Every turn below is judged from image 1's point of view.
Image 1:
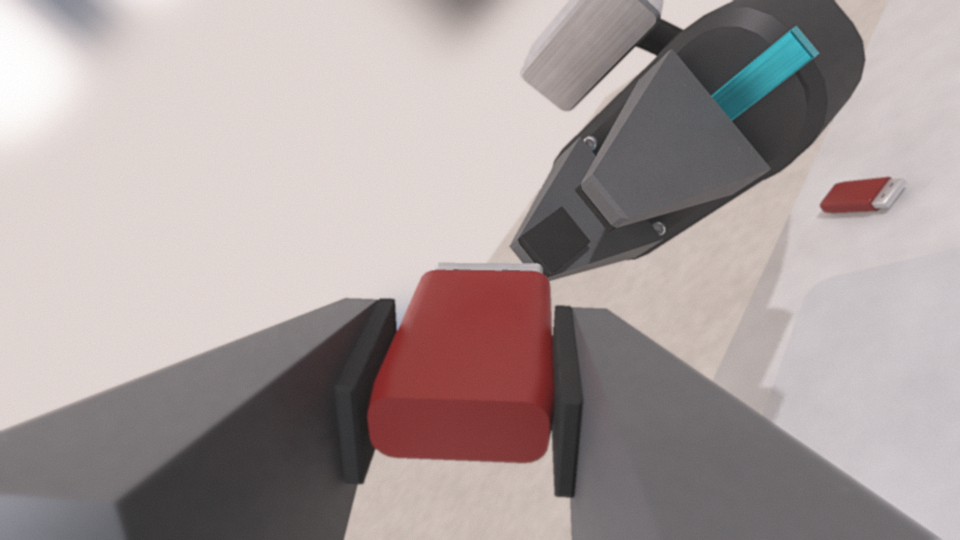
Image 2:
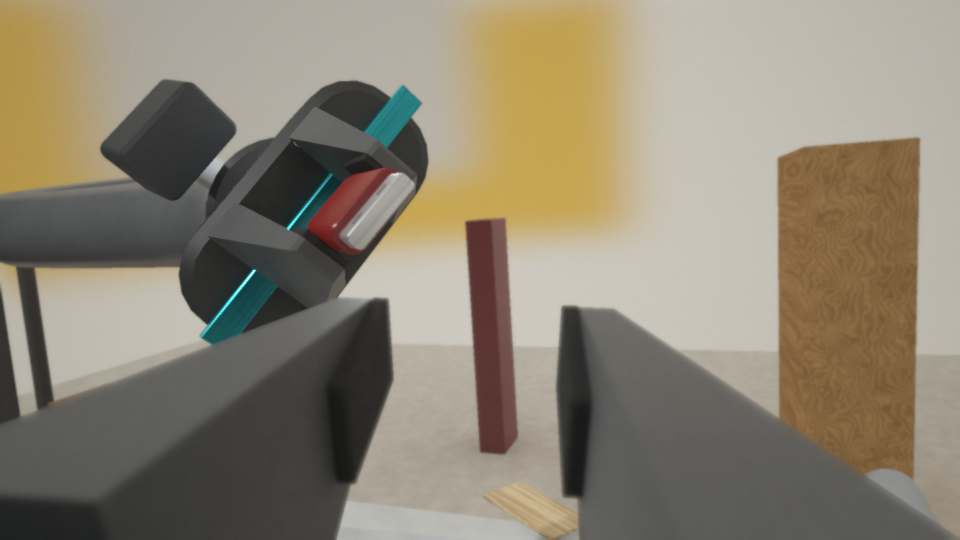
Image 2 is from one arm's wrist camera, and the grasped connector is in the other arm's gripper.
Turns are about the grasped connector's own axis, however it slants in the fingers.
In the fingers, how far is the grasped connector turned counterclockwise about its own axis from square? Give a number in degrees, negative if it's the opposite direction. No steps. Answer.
2
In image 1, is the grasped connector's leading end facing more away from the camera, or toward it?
Away
